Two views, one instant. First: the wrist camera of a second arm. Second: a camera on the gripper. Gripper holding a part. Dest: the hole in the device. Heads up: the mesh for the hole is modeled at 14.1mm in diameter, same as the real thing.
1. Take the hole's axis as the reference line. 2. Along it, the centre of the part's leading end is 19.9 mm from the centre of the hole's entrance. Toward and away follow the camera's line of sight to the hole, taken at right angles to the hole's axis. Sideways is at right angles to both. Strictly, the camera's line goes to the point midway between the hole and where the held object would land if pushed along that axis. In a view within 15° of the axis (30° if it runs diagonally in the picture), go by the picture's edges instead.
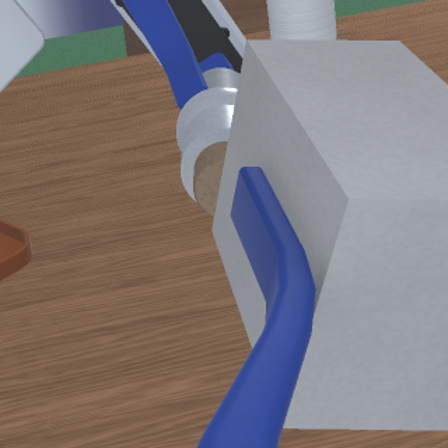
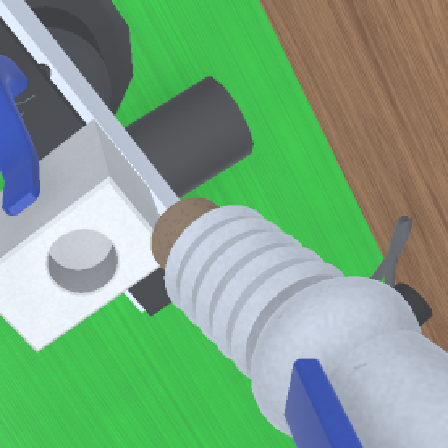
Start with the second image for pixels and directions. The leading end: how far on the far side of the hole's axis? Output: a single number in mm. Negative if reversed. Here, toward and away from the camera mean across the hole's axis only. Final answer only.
-10.2
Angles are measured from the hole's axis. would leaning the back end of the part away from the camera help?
no
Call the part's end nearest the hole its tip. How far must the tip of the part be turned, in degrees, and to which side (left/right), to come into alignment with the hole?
18 degrees, right
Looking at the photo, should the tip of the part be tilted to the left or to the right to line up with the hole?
To the right.
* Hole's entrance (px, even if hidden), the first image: [292, 155]
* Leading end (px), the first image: [228, 190]
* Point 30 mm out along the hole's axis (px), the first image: [243, 70]
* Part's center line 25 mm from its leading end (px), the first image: [224, 150]
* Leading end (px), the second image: [185, 233]
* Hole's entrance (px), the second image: [82, 263]
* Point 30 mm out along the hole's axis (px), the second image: [94, 343]
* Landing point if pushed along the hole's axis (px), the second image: [167, 190]
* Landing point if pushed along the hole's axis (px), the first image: [256, 258]
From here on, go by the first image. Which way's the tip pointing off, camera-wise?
Toward the camera.
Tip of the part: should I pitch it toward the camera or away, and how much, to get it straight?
Away, 19°
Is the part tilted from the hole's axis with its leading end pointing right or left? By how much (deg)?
5 degrees left
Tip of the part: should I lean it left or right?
Right.
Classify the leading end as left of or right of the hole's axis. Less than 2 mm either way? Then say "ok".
Left
